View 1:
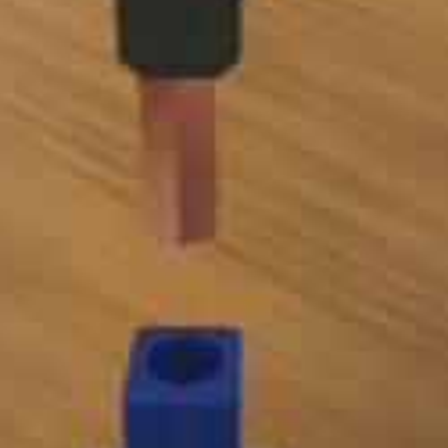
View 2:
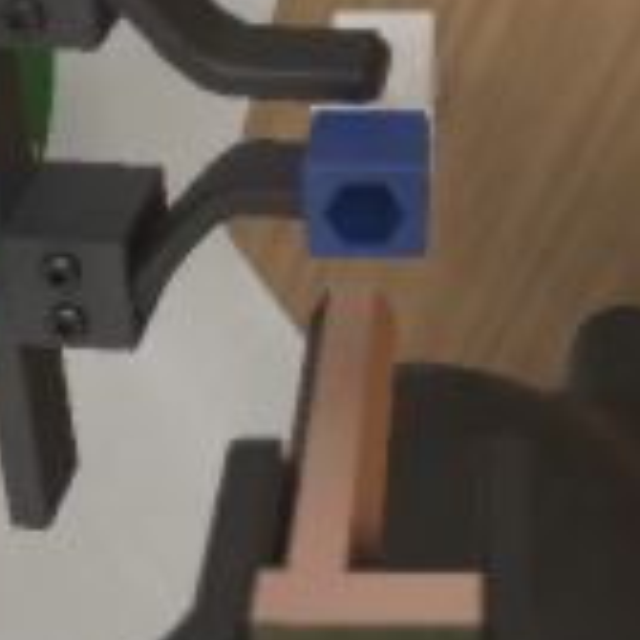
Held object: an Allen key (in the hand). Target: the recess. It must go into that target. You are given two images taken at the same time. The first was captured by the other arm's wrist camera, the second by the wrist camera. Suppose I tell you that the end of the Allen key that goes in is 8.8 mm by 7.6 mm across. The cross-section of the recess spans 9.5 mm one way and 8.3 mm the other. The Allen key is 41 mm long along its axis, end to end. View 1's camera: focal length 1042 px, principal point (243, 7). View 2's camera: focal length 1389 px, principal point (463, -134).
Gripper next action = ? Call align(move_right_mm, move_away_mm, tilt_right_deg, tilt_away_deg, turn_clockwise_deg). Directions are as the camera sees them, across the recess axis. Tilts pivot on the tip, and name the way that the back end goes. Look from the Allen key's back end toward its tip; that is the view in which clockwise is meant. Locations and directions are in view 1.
align(-0.1, -0.2, 0, 0, 0)

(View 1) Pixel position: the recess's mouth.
(184, 360)

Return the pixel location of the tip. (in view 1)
(182, 229)

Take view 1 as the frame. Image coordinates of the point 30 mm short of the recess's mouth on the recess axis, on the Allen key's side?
(178, 105)

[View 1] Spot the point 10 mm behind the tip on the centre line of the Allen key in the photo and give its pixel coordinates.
(180, 142)

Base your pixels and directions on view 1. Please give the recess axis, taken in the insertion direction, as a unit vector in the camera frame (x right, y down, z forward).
[0.00, 0.96, 0.27]

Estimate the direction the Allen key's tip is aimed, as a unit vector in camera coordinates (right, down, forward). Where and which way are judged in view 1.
[0.01, 0.96, 0.27]

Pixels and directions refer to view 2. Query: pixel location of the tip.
(354, 311)

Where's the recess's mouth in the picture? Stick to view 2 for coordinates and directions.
(364, 214)

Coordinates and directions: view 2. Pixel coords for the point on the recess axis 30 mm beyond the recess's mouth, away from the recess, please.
(338, 416)

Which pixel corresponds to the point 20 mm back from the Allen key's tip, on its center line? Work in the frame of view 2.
(335, 466)

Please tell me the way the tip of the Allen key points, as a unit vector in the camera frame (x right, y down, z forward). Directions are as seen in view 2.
[0.01, -0.38, 0.92]

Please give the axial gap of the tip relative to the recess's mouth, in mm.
15.8

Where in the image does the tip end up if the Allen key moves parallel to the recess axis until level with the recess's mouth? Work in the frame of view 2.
(366, 215)

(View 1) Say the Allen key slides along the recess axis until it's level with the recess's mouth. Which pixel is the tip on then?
(185, 358)
